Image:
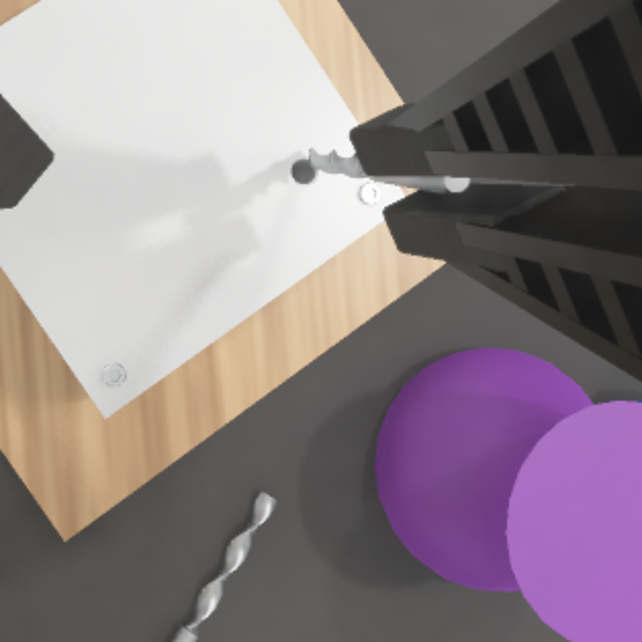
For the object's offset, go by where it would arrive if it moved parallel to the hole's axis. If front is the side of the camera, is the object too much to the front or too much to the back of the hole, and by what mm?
Too much to the back, 1.3 mm.
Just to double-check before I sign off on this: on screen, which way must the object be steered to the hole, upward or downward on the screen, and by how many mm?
Downward, 1.7 mm
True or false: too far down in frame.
False
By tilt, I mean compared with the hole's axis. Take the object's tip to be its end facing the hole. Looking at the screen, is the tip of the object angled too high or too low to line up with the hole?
Too high
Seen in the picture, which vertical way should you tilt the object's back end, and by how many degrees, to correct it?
Up, 7°
